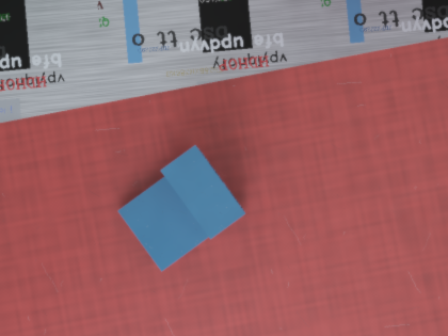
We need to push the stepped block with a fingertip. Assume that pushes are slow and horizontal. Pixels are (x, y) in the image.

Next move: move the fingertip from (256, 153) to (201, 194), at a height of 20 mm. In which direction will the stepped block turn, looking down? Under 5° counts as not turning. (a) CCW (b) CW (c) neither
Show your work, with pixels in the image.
In the image, it goes mostly left.
The center of mass is at (195, 199).
The push's line passes through the center of mass.
Pushing left, through the center of mass, slides it with almost no turn.
Answer: c
